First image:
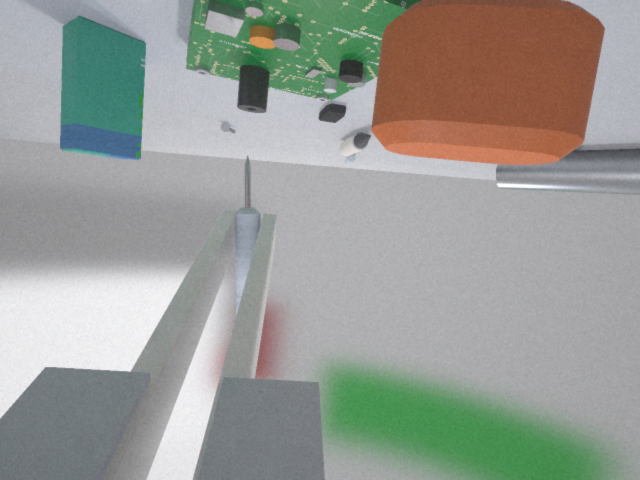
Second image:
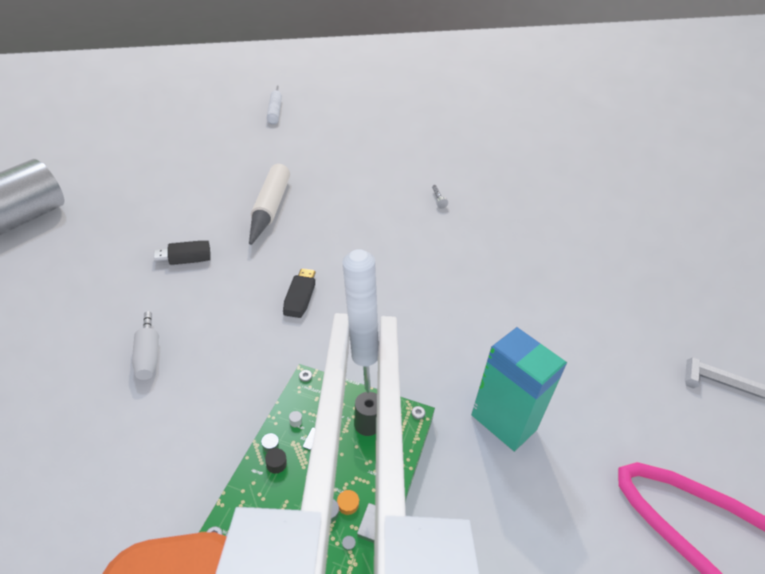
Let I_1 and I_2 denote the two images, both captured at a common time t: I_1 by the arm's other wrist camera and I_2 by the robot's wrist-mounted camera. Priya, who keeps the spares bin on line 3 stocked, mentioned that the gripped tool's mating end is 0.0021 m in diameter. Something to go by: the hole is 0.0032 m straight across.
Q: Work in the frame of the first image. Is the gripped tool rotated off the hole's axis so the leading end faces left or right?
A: left
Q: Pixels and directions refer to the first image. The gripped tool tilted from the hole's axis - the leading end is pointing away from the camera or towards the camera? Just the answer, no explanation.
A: away
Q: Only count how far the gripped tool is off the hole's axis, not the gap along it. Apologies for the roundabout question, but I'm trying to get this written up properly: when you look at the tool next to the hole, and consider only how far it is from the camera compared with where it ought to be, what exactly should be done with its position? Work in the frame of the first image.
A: Move it farther from the camera
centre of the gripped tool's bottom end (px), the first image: (247, 155)
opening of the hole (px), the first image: (251, 109)
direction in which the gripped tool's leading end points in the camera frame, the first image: [0.02, -0.99, -0.11]
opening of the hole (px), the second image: (369, 403)
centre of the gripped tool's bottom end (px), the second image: (368, 393)
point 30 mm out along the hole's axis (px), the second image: (373, 349)
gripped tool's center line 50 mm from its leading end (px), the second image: (360, 284)
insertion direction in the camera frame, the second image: [-0.06, 0.74, 0.67]
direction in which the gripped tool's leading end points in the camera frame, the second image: [0.03, 0.73, 0.69]
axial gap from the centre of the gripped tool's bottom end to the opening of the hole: 17 mm
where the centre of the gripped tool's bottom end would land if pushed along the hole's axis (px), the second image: (365, 422)
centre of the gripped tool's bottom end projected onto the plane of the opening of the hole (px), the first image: (251, 103)
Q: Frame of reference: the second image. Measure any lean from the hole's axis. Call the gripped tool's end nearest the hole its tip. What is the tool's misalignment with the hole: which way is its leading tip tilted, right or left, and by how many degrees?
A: Right, 5 degrees
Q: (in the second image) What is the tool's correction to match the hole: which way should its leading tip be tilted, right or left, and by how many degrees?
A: Left, 5 degrees
